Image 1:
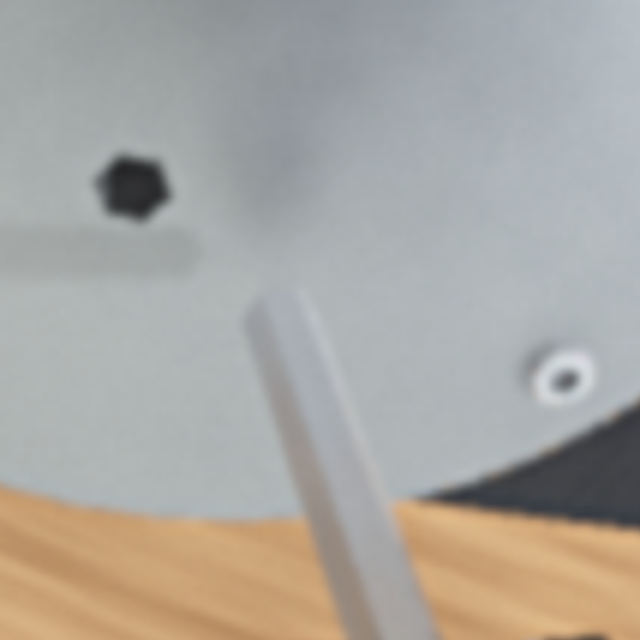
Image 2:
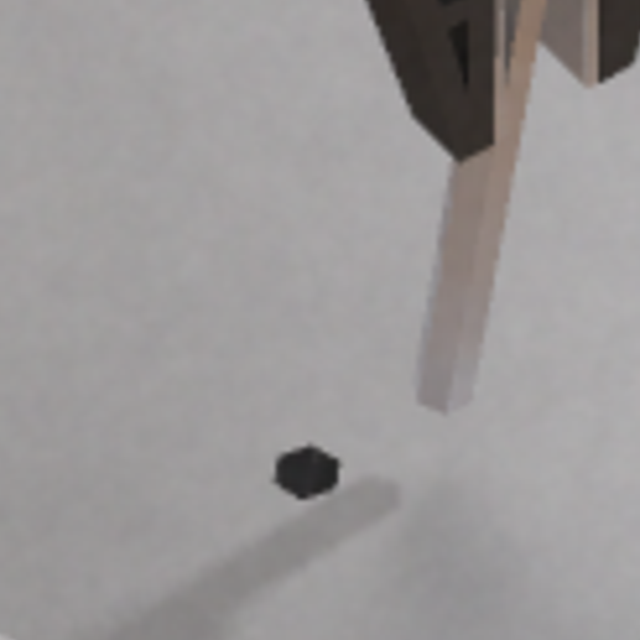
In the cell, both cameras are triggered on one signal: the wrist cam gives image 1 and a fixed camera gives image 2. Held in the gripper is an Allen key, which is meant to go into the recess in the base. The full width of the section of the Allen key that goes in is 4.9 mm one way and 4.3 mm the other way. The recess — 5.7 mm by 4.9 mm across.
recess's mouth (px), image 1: [132, 188]
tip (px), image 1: [277, 313]
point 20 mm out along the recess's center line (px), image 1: [120, 356]
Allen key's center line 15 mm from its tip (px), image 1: [329, 461]
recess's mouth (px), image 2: [306, 472]
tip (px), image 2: [442, 394]
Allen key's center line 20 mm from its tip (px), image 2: [474, 210]
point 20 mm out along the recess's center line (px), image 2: [293, 303]
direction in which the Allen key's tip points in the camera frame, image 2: [-0.19, 0.54, 0.82]
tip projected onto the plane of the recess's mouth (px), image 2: [445, 455]
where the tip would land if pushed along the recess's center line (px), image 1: [272, 254]
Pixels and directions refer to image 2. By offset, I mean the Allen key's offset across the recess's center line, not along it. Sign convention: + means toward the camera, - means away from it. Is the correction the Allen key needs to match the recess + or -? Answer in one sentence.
The correction is +.
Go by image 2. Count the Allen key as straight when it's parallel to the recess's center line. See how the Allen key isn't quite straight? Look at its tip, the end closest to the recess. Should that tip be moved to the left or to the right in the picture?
Right
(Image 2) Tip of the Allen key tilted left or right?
Left
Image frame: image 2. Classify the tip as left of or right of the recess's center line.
right
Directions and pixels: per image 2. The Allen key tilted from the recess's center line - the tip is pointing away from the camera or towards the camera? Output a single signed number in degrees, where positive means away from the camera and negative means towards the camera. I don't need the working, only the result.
-3
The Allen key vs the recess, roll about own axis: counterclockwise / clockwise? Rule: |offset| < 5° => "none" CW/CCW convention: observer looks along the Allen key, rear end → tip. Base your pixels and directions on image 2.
counterclockwise
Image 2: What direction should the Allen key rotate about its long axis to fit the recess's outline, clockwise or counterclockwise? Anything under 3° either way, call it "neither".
clockwise
